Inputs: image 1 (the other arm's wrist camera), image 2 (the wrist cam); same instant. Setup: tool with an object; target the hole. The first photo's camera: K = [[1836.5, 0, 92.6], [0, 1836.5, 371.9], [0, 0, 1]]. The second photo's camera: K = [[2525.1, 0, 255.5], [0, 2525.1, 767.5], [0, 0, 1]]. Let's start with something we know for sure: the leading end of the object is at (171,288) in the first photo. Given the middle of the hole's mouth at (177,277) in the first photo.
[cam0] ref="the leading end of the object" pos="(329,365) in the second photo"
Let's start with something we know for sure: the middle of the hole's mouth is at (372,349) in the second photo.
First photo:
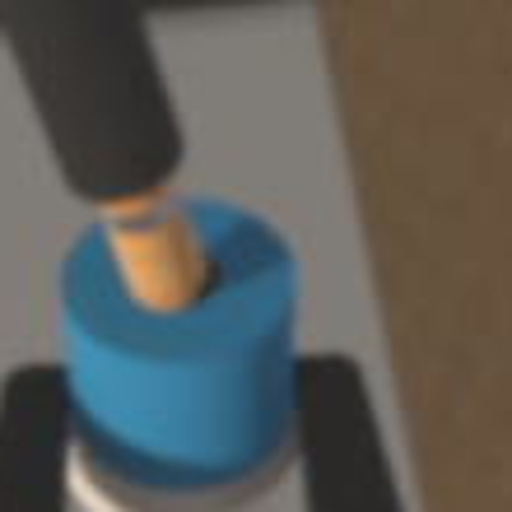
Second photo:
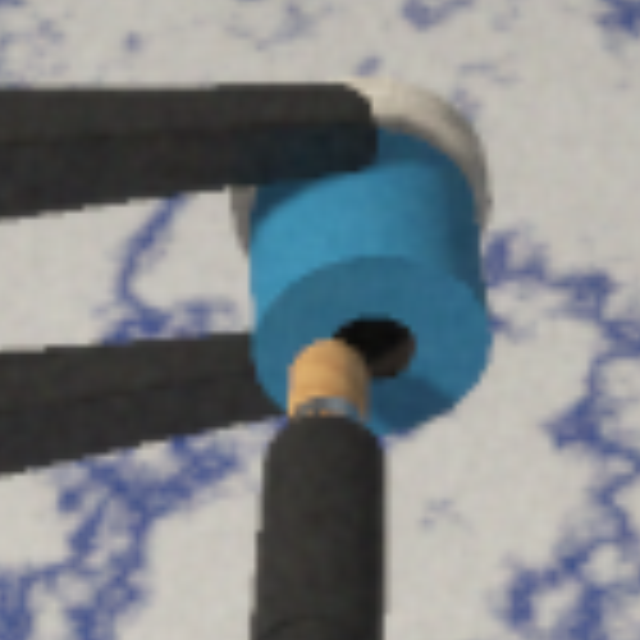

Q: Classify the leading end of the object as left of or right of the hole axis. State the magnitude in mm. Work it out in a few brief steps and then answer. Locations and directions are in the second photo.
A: Tip at (329,365), hole at (372,349)
Gap along the axis ≈ 2.4 mm
Pushed straight in, it lands at (328,346)
Its miss has a component of 43.8 px left
Scale that way ≈ 11.79 px/mm
Offset = 43.8 / 11.79 = 3.7 mm
So: left, 3.7 mm
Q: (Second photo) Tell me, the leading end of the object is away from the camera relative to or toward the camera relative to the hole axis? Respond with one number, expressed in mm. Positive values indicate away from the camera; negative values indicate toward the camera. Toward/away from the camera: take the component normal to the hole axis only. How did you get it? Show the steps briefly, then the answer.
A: The second photo: tip at (329,365), hole at (372,349)
The first photo: tip at (171,288), hole at (177,277)
Let g be the gap along the axis, d the offset away from the second photo's camera, and s the offset to the right in the second photo
s ≈ -3.7 mm
In the second photo it looks 1.0 mm out along the axis: 0.67 g + 0.74 d + 0.01 s = 1.0
In the first photo it looks -0.5 mm across the axis (right is positive): 1.0 d - 0.06 s = -0.5
Solving: g = 2.3 mm, d = -0.7 mm
So: -0.7
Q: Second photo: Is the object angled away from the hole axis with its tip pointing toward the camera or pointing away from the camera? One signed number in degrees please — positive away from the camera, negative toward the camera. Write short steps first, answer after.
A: If it were straight, the object would be seen about 42° from end-on
It's seen about 30° from end-on
Its back end leans 42 - 30 = 12° toward the camera, so its tip points away from the camera
So: 12
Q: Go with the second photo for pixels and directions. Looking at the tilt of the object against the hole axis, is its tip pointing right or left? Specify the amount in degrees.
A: right, 3°
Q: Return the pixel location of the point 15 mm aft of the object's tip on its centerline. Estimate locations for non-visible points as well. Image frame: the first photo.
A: (125,164)
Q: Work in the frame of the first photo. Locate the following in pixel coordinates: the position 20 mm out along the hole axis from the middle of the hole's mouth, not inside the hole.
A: (170,94)
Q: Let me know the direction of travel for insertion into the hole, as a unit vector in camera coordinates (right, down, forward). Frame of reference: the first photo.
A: [0.06, 0.68, 0.74]
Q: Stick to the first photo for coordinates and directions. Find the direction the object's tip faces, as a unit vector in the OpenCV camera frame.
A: [0.27, 0.60, 0.75]
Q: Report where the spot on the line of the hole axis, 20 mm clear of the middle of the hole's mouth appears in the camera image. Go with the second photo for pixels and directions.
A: (385,518)
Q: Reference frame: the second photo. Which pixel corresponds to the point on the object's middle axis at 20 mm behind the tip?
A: (323,495)
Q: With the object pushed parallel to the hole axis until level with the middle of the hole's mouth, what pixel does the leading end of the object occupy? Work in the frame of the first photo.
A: (172,308)
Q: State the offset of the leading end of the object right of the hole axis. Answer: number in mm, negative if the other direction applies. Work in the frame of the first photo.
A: -0.5
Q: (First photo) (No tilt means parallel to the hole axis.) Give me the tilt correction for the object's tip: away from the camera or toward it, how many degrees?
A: Toward the camera, 4°
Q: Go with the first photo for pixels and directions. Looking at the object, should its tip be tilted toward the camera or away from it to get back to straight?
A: toward
